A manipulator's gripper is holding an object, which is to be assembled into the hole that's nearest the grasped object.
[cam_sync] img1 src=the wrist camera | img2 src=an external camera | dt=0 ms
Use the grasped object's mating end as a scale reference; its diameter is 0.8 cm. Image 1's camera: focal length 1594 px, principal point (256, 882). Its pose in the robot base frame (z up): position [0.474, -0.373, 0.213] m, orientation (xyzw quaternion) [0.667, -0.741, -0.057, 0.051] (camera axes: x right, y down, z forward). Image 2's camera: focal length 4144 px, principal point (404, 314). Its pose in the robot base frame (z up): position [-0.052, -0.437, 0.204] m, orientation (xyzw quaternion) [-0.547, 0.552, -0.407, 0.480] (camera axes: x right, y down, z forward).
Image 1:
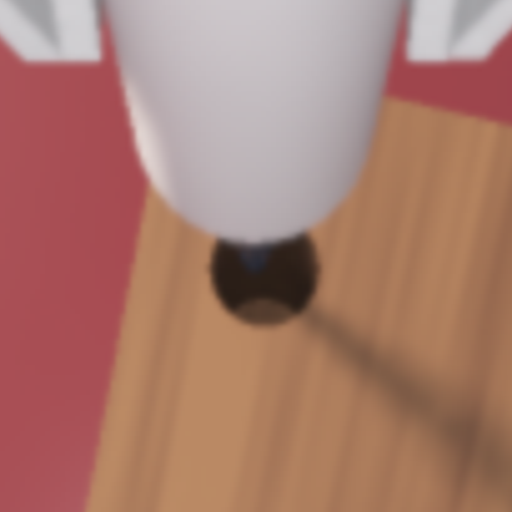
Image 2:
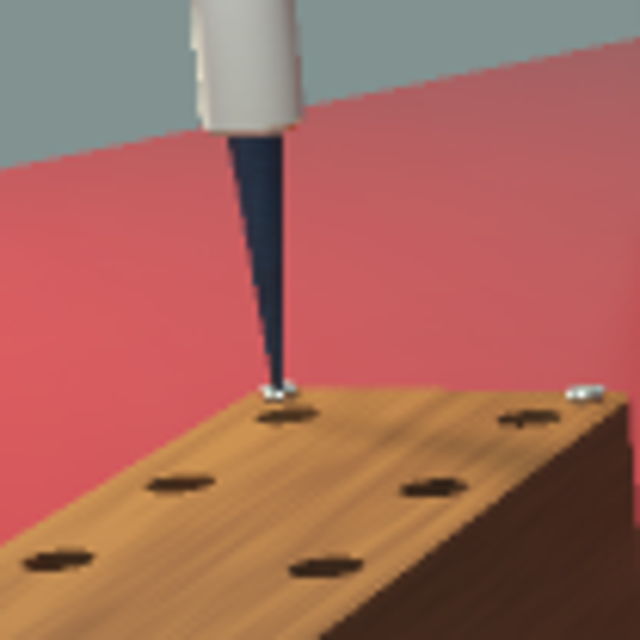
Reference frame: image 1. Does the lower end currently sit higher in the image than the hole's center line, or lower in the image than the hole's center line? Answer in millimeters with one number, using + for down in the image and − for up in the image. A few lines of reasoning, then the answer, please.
Lower end at (254, 261), hole at (264, 269)
Gap along the axis ≈ 3.8 mm
Pushed straight in, it lands at (254, 272)
Its miss has a component of 3.1 px down in the image
Scale that way ≈ 12.53 px/mm
Offset = 3.1 / 12.53 = 0.2 mm
=> 0.2
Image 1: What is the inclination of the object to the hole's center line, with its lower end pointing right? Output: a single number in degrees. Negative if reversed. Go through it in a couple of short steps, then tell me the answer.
Lower end at (254, 261)
50 mm back along its center line: (254, 35)
If it were straight, that would be at (254, 35)
The difference has a component of 0.0 px left
At about 19.61 px/mm, that's 0.0 / 19.61 = 0.0 mm
Its tail end leans asin(0.0 / 50) = 0° that way
=> 0
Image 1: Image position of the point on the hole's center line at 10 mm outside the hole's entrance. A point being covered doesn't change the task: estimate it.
(265, 240)
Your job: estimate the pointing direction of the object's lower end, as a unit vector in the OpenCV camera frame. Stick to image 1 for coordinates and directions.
[0.00, -0.15, 0.99]
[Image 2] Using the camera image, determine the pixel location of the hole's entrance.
(287, 415)
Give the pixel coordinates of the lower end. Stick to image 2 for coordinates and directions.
(278, 389)
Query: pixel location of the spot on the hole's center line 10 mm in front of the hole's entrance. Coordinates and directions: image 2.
(280, 344)
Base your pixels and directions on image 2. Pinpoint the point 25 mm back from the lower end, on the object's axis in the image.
(262, 210)
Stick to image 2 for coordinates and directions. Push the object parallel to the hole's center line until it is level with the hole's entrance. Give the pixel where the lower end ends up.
(281, 416)
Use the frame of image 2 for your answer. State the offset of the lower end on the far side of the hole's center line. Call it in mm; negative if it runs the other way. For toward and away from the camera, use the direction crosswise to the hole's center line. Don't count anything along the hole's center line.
-0.1
